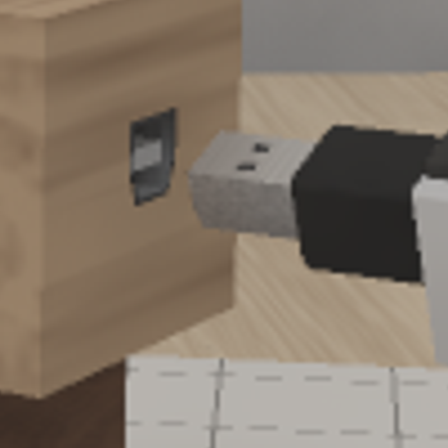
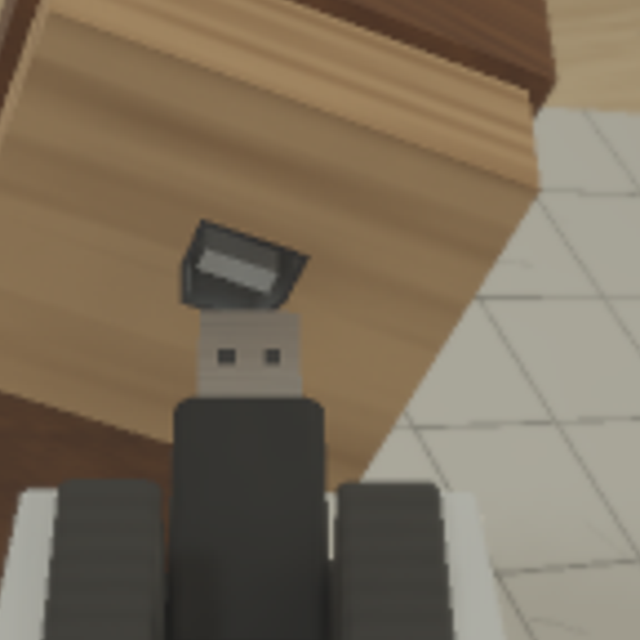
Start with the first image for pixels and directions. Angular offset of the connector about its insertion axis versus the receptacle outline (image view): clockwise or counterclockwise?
counterclockwise

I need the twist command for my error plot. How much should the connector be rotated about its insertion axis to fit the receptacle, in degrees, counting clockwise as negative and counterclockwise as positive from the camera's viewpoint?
-21°

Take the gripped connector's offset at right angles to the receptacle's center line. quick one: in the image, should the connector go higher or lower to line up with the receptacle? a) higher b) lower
a

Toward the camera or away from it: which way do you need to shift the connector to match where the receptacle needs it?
Toward
